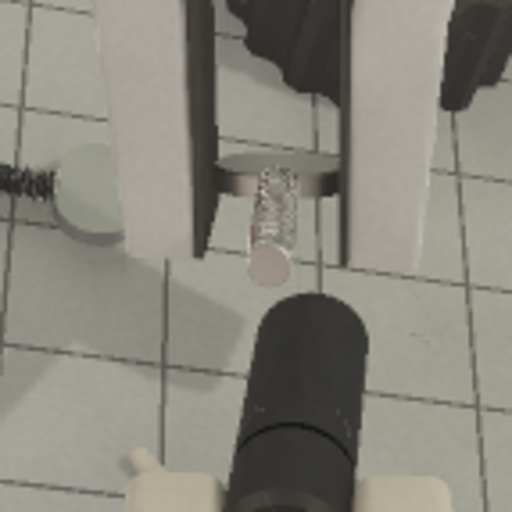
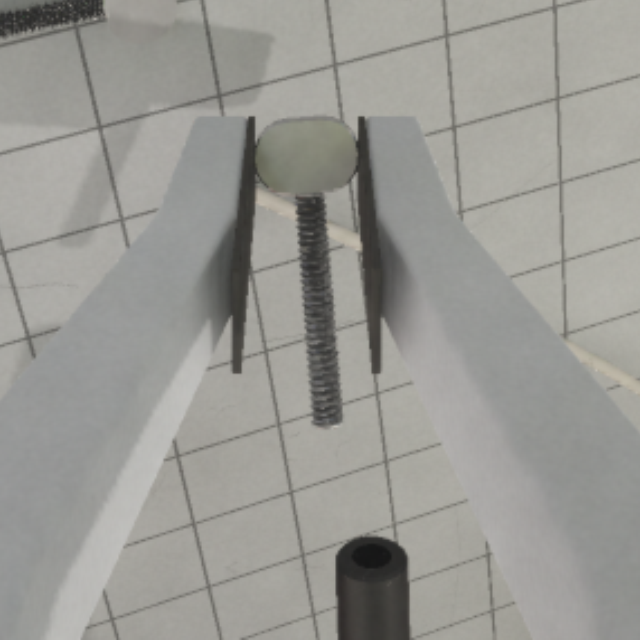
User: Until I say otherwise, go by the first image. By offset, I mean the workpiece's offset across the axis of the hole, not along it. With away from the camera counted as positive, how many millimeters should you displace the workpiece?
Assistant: -2.1 mm
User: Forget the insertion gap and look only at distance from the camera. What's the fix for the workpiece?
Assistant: Move it toward the camera.
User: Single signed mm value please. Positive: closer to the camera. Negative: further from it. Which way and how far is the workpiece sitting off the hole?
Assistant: -2.1
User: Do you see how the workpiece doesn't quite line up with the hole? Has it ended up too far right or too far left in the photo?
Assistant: It's ended up too far left.
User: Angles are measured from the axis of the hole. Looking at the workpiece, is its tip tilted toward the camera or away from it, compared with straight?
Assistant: toward
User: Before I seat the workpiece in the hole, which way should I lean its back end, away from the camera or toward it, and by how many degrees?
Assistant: Toward the camera, by 10.3 degrees.
